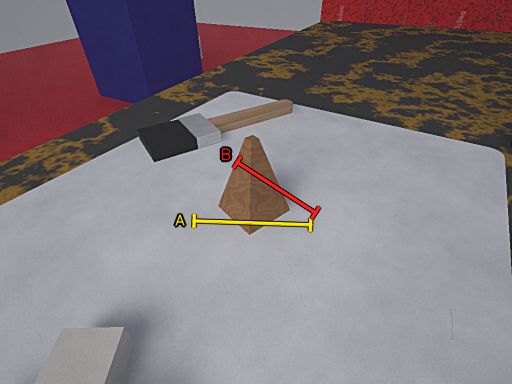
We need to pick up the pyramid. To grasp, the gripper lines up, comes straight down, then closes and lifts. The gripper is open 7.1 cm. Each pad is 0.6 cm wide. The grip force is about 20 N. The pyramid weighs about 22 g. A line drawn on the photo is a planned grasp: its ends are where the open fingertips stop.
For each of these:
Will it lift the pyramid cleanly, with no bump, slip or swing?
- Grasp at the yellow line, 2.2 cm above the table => No
